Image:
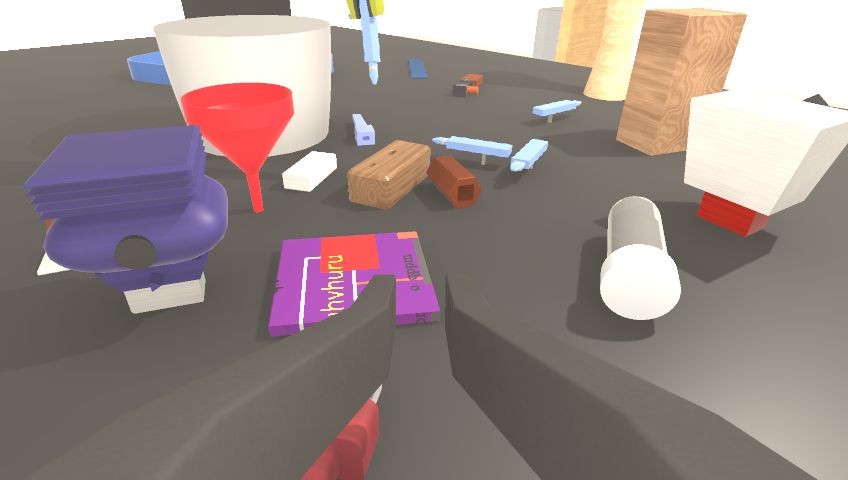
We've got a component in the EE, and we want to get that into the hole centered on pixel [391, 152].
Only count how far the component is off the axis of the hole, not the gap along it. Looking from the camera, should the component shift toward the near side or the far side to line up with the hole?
Near side
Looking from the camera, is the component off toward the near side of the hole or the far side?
Far side
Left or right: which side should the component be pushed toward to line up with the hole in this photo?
right
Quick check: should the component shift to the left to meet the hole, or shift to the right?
It should shift to the right.
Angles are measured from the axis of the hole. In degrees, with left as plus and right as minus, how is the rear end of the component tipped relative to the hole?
+3°
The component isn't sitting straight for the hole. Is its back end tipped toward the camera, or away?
Away
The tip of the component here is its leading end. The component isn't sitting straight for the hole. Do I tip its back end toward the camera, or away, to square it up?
Toward
